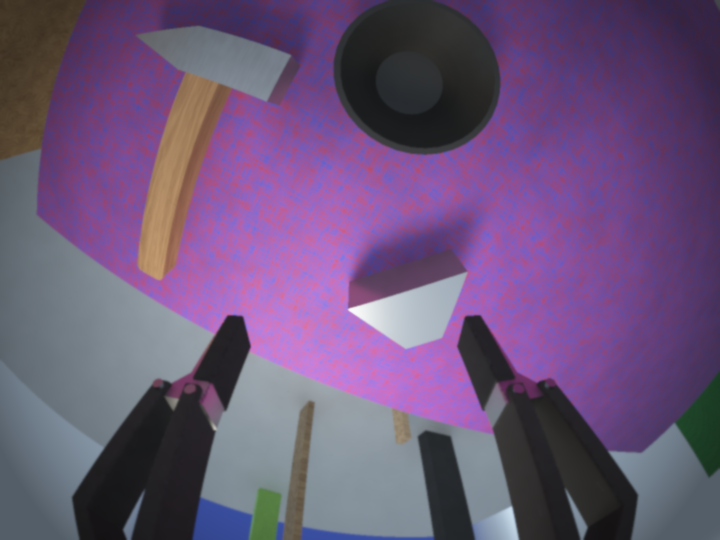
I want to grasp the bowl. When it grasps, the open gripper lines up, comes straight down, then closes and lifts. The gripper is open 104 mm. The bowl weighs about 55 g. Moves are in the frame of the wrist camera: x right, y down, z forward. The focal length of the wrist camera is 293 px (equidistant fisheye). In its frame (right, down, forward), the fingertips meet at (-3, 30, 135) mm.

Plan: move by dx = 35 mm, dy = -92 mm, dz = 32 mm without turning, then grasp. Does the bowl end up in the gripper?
No.
